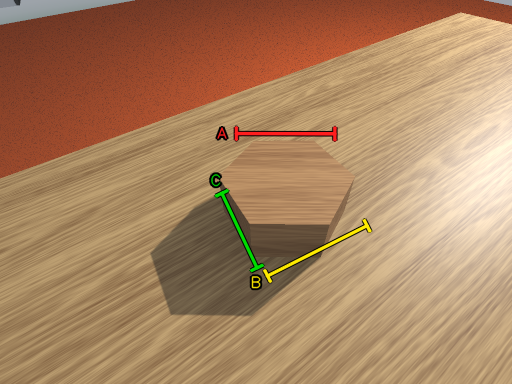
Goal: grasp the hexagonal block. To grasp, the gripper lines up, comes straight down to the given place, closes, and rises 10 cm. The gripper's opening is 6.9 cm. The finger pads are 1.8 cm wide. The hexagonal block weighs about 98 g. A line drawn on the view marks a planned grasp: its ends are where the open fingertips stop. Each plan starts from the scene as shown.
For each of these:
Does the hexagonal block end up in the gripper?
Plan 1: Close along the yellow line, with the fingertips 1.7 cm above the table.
No.
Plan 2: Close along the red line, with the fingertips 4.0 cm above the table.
No.
